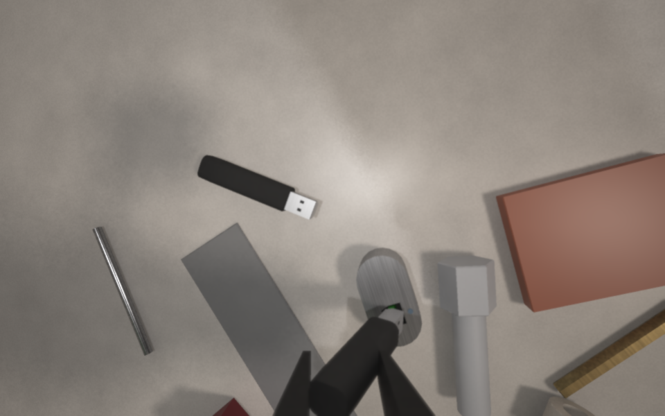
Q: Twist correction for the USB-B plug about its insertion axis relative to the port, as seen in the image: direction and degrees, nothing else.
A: counterclockwise 23°
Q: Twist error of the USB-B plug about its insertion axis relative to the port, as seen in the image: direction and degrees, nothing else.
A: clockwise 23°
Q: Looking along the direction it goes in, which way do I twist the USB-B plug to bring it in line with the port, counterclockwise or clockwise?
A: Twist it 23° counterclockwise.
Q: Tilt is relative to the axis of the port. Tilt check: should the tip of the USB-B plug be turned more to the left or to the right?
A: left
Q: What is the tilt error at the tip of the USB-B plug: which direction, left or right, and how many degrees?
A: Right, 20°
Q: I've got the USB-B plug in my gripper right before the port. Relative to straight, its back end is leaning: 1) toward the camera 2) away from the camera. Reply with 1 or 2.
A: 2
